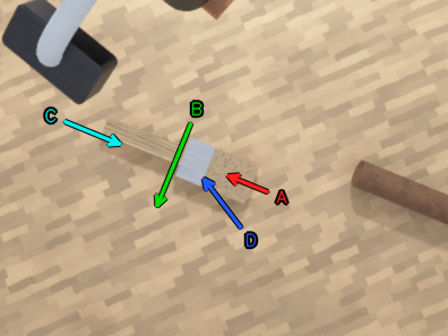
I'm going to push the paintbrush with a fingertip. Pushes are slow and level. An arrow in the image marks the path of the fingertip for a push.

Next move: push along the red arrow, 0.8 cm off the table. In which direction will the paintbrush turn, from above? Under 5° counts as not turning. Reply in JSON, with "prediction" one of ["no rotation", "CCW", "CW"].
{"prediction": "no rotation"}
